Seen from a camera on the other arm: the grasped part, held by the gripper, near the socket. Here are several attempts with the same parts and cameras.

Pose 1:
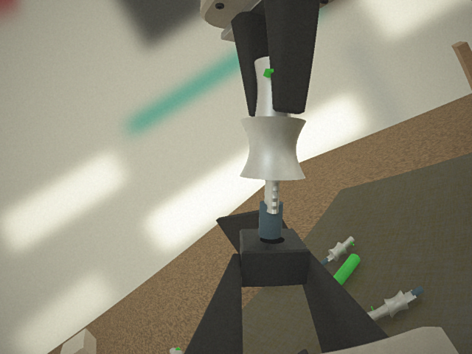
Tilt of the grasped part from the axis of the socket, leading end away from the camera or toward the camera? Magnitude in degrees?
away, 1 degree

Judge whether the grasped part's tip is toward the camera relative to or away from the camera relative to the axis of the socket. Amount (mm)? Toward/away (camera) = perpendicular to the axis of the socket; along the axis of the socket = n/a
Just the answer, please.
away, 1.7 mm

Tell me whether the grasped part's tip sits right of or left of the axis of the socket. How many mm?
left, 1.2 mm
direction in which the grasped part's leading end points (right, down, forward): [-0.01, 0.99, 0.11]

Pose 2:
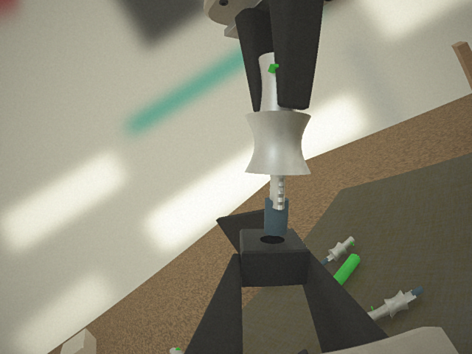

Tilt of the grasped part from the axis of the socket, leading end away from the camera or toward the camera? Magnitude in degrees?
0 degrees

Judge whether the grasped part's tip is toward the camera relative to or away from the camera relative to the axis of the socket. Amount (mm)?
away, 0.8 mm

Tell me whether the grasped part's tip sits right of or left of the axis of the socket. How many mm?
right, 1.4 mm
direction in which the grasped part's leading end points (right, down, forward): [-0.01, 1.00, 0.09]

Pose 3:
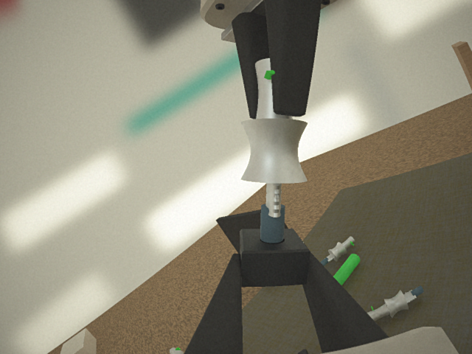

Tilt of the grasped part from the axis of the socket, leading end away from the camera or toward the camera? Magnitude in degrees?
0 degrees

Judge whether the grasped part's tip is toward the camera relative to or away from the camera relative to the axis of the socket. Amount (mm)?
away, 0.1 mm

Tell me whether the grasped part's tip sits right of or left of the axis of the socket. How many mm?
left, 0.3 mm
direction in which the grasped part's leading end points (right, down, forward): [-0.01, 1.00, 0.09]

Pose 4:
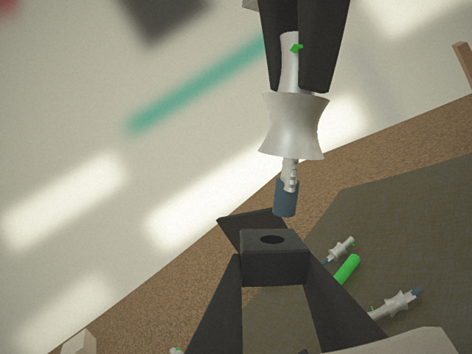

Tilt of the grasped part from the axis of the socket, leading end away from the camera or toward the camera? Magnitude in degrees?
away, 7 degrees

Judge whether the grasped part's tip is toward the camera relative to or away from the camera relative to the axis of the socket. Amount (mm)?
away, 3.7 mm

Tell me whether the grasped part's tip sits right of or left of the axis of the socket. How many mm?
right, 4.7 mm
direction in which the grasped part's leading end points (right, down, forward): [-0.07, 0.97, 0.23]

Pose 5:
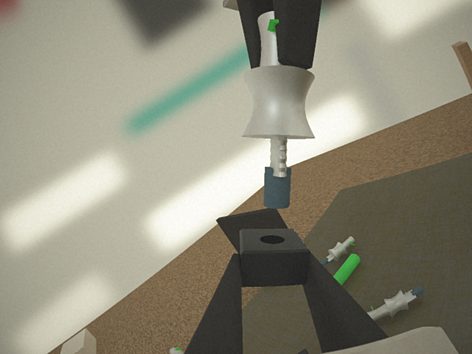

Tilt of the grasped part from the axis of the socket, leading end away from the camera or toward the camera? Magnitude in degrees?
away, 1 degree

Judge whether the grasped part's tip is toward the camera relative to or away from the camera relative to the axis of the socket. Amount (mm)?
toward, 9.0 mm

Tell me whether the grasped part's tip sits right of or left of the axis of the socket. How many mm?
right, 1.1 mm
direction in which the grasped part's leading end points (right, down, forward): [-0.02, 0.99, 0.11]

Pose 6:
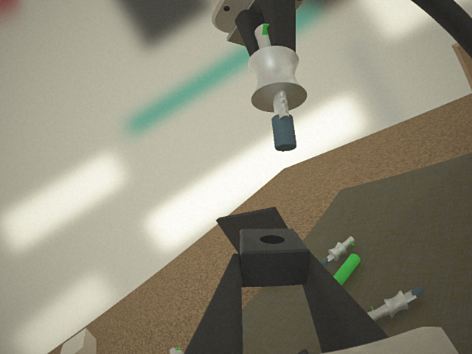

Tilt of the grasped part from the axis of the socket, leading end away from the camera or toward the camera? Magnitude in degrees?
toward, 19 degrees

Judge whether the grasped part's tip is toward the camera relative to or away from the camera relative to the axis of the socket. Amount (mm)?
away, 9.9 mm

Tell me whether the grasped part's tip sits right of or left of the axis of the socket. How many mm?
right, 5.1 mm
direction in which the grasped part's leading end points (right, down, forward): [0.05, 0.97, -0.24]

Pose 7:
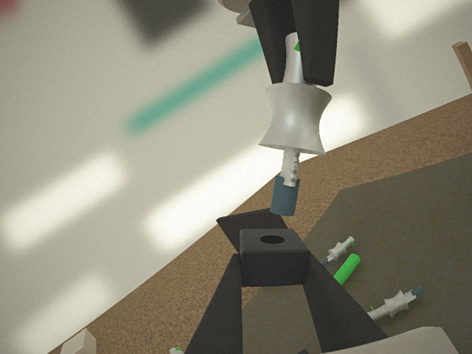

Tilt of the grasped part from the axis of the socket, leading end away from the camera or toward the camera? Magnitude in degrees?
toward, 2 degrees

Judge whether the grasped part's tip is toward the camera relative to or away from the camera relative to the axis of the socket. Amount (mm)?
toward, 3.2 mm

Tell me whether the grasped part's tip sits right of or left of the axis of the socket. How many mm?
right, 3.9 mm
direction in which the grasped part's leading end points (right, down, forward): [-0.14, 0.99, 0.08]

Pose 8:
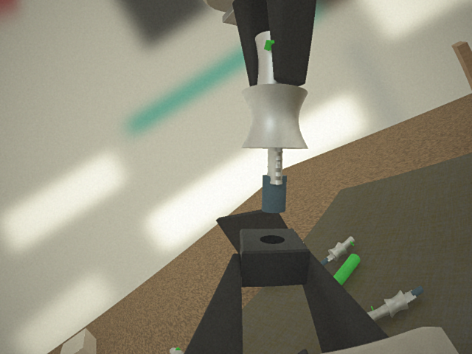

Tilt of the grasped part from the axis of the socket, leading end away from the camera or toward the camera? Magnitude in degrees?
0 degrees

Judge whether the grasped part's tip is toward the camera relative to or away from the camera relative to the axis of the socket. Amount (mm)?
0.0 mm

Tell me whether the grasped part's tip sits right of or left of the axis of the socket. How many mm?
0.0 mm
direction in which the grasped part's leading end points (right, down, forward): [-0.01, 1.00, 0.09]
